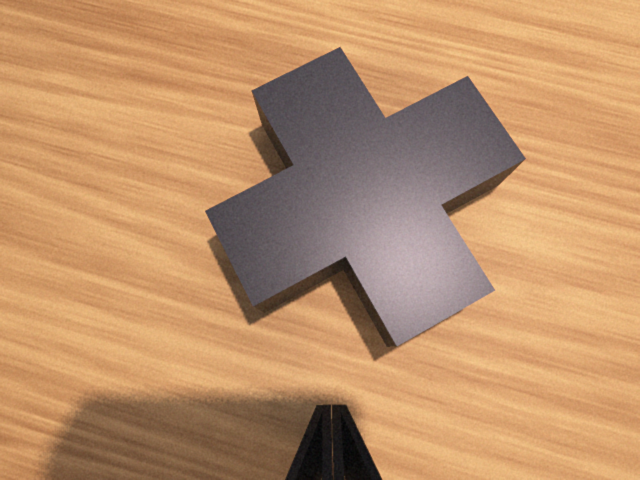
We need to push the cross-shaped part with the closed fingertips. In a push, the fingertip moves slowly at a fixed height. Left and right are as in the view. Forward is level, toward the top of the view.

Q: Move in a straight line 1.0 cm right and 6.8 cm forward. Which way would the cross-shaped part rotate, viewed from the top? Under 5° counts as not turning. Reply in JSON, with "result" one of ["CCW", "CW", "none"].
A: {"result": "none"}

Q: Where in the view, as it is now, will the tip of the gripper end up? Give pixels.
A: (369, 160)
